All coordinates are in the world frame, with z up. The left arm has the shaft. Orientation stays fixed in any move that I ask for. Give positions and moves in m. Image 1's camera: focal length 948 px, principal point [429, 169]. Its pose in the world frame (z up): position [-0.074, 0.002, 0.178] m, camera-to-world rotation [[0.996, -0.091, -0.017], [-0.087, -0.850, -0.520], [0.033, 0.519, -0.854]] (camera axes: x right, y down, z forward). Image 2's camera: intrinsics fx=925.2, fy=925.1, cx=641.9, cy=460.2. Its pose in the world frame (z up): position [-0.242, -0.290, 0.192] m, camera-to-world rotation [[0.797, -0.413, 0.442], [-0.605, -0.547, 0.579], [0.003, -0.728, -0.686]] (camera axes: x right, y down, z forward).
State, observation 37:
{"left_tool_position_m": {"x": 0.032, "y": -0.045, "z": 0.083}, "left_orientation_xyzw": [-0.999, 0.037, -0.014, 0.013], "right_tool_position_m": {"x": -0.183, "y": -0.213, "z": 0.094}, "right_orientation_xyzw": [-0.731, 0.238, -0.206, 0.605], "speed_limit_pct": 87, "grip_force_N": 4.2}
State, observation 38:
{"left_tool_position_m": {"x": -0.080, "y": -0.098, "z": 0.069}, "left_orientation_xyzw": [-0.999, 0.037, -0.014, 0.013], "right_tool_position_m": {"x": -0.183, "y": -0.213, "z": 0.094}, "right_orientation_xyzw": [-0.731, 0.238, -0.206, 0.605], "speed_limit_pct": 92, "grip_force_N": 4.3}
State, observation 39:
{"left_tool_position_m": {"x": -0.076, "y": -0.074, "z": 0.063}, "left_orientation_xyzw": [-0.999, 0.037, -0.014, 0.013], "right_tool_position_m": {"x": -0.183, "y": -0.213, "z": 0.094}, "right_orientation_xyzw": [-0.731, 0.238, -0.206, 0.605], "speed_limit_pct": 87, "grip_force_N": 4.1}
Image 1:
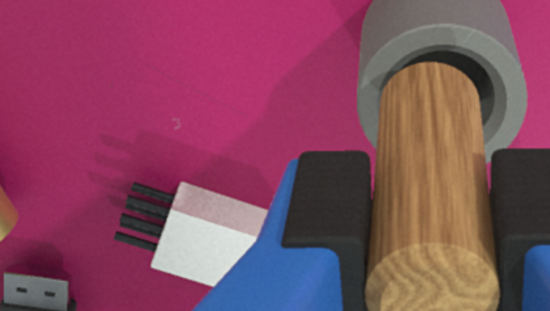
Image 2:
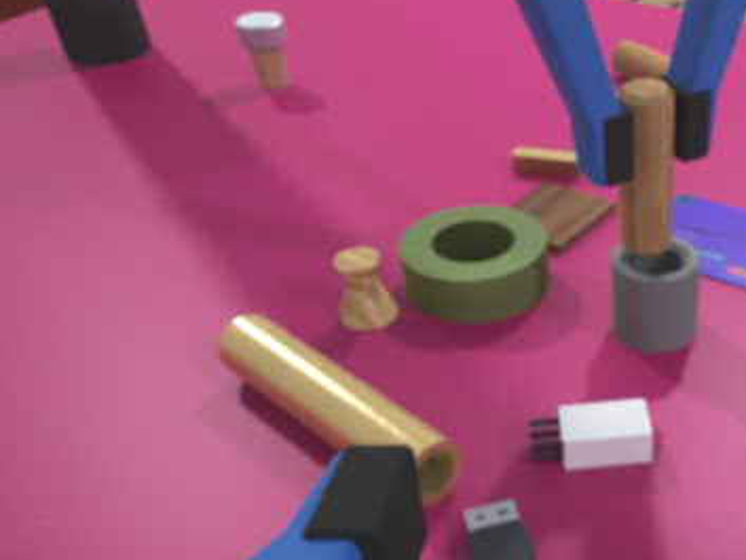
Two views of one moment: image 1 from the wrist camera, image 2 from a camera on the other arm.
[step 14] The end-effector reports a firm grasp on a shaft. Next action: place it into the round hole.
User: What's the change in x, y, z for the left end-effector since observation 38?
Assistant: {"x": 0.004, "y": 0.024, "z": -0.006}
